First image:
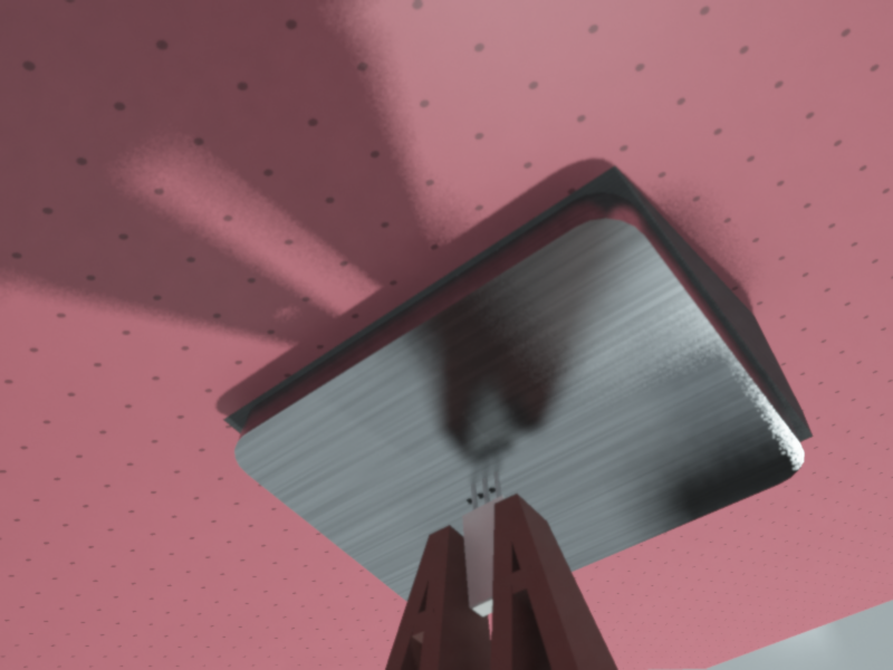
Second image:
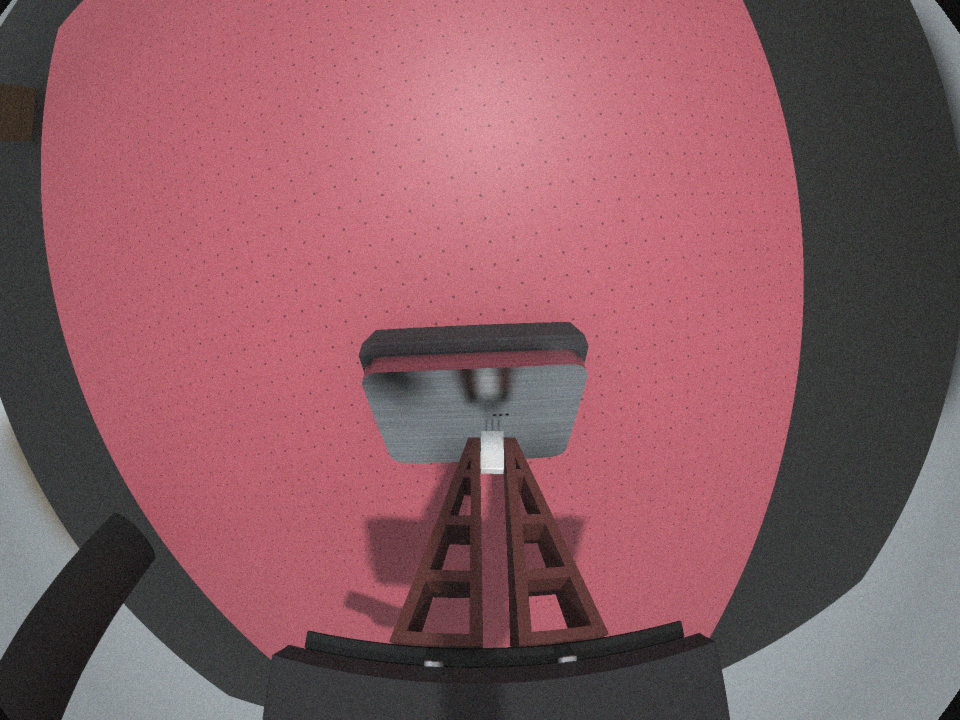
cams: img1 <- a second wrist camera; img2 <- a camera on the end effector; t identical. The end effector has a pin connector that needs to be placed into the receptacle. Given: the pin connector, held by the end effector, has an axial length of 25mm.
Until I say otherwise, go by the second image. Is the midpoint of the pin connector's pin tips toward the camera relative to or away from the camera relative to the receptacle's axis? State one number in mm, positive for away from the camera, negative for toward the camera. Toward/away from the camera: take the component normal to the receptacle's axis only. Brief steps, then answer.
The second image: tip at [492, 421], receptacle at [500, 415]
The first image: tip at [484, 479], receptacle at [481, 496]
Let g be the gap along the axis, d the offset away from the second image's camera, and s the offset to the right in the second image
s ≈ -3.6 mm
In the second image it looks 2.2 mm out along the axis: 0.8 g + 0.6 d + 0.01 s = 2.2
In the first image it looks -2.9 mm out along the axis: 0.73 g - 0.49 d + 0.46 s = -2.9
Solving: g = 0.4 mm, d = 3.2 mm
Answer: 3.2
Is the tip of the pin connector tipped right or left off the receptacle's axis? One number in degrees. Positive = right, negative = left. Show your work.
Tip at [492, 421]
20 mm back along its center line: [492, 460]
If it were straight, that would be at [495, 463]
The difference has a component of 3.0 px left
At about 2.67 px/mm, that's 3.0 / 2.67 = 1.1 mm
Its back end leans asin(1.1 / 20) = 3° that way, so its tip points right
Answer: 3
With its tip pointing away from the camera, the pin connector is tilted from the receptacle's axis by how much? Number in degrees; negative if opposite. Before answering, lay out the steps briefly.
If it were straight, the pin connector would be seen about 54° from end-on
It's seen about 47° from end-on
Its back end leans 54 - 47 = 7° toward the camera, so its tip points away from the camera
Answer: 7
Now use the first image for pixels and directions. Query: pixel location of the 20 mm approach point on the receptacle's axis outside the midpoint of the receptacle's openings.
[476, 586]
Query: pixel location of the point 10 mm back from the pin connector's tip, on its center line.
[489, 524]
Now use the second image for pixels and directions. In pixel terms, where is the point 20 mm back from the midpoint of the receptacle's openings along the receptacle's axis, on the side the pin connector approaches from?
[504, 457]
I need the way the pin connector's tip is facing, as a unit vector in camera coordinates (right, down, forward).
[0.04, -0.61, 0.79]
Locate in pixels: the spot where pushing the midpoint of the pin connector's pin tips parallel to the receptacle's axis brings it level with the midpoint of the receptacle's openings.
[492, 420]
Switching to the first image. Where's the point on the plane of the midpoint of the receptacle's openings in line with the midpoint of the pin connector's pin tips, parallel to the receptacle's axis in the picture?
[484, 478]
